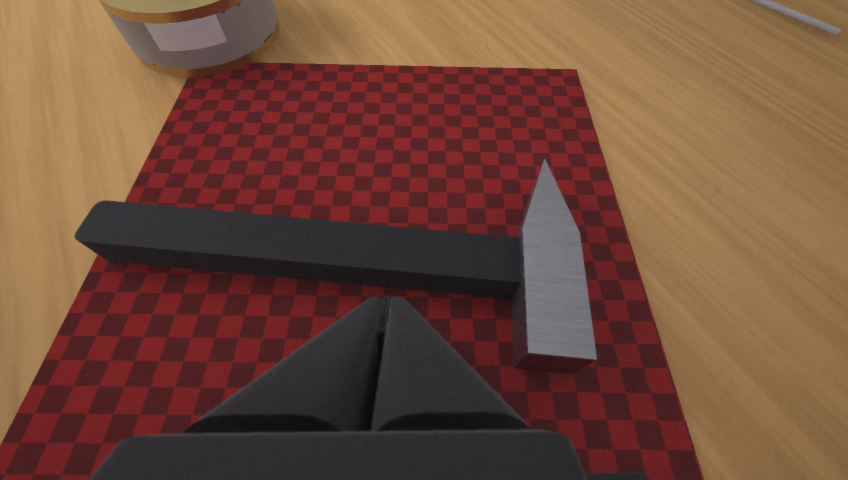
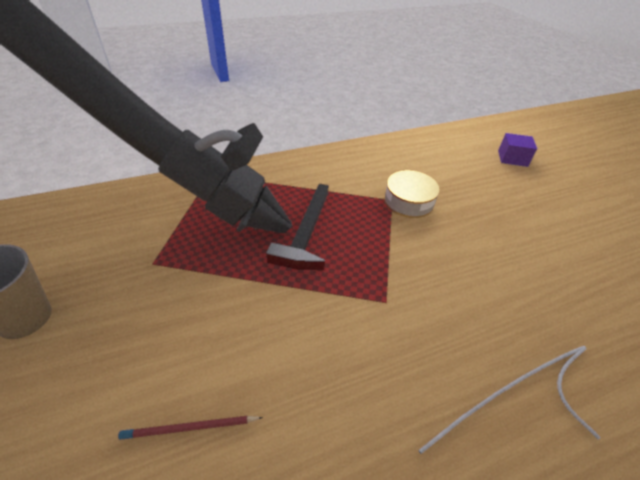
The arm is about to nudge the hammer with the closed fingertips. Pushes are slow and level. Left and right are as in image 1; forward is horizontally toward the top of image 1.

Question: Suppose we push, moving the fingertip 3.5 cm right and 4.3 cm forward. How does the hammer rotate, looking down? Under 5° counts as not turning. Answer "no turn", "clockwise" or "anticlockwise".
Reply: clockwise

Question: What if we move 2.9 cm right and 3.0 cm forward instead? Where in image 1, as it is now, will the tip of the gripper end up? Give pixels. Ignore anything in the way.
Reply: (465, 244)
